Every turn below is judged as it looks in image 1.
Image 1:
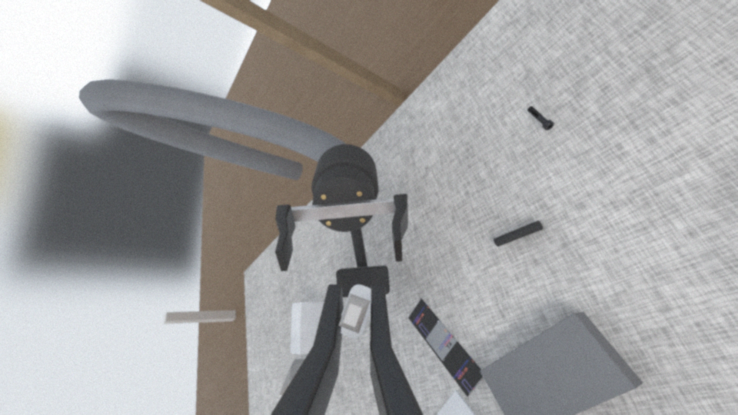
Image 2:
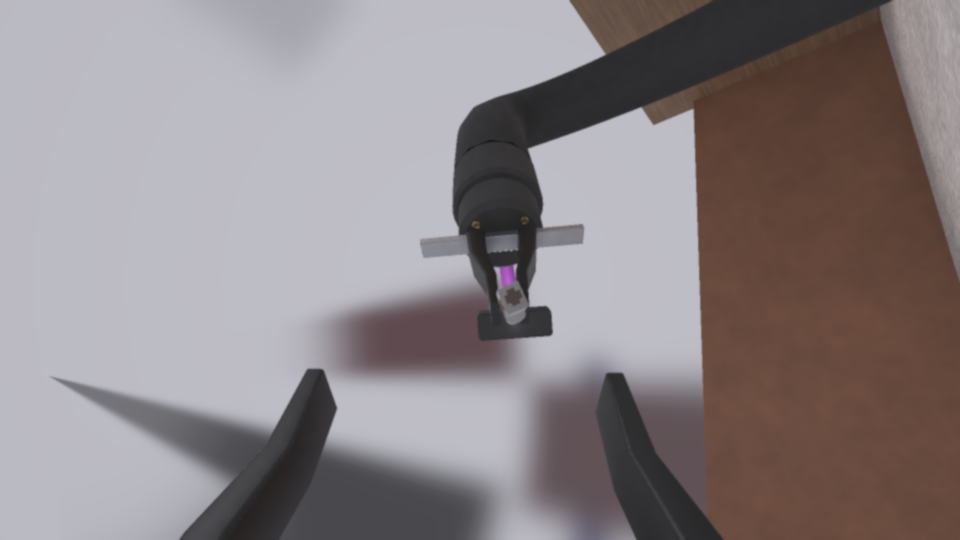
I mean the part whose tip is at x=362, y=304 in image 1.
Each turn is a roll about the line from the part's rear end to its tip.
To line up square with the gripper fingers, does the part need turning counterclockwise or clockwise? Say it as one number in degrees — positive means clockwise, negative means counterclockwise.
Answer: -19

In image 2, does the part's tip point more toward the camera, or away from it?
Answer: toward
